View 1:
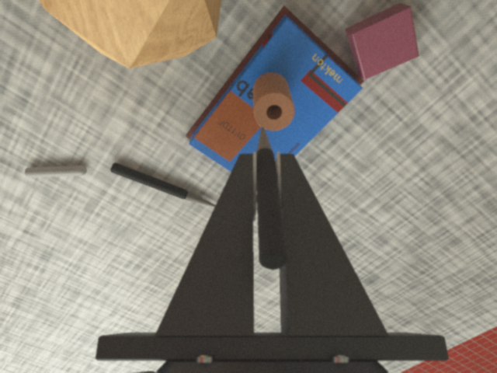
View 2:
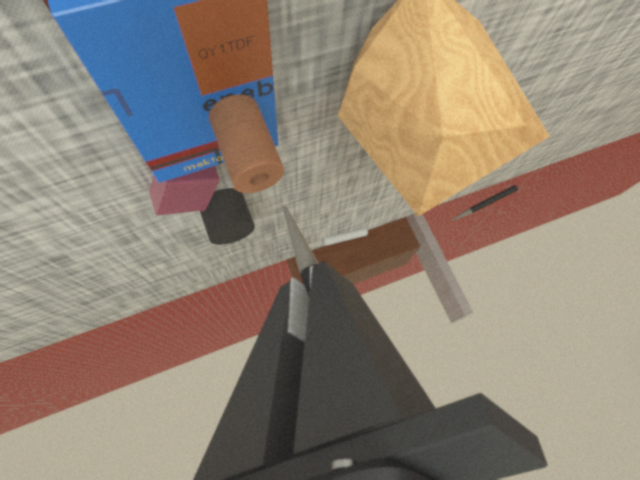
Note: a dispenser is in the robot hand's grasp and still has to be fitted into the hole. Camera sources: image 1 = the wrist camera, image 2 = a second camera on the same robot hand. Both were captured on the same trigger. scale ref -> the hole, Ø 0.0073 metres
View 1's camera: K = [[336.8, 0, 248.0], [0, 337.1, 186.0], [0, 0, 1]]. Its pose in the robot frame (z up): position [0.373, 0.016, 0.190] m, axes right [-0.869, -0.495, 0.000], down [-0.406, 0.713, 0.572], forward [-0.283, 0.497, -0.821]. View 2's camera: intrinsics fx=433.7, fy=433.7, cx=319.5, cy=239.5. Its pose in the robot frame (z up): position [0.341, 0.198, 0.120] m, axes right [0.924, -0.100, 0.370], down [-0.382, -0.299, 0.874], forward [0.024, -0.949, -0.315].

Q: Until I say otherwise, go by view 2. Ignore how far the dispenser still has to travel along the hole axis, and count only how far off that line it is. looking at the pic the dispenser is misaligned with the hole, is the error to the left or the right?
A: to the right
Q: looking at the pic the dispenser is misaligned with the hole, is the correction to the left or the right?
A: to the left
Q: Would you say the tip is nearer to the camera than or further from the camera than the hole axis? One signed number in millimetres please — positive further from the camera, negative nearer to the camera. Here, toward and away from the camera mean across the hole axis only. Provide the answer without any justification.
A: -3.9
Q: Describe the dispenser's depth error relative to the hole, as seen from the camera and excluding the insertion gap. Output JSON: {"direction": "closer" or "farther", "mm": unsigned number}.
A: {"direction": "closer", "mm": 3.9}
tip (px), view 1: (262, 128)
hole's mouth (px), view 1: (274, 112)
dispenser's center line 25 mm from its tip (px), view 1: (265, 158)
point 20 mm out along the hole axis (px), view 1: (277, 131)
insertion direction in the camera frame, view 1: [0.00, -0.57, 0.82]
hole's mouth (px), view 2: (259, 179)
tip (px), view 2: (284, 206)
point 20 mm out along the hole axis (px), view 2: (279, 228)
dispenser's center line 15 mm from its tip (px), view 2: (300, 246)
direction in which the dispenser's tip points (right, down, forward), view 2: [-0.37, -0.87, 0.31]
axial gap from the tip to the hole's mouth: 15.0 mm
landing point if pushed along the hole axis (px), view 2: (269, 169)
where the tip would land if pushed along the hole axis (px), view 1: (261, 114)
